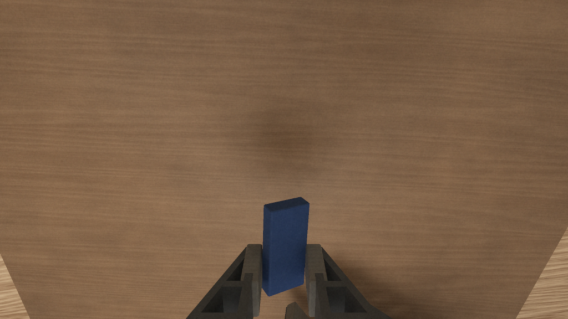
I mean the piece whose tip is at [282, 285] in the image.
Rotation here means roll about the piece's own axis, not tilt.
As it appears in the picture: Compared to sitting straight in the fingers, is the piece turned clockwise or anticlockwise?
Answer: anticlockwise

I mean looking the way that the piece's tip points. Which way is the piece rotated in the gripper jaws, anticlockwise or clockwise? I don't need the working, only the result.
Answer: anticlockwise
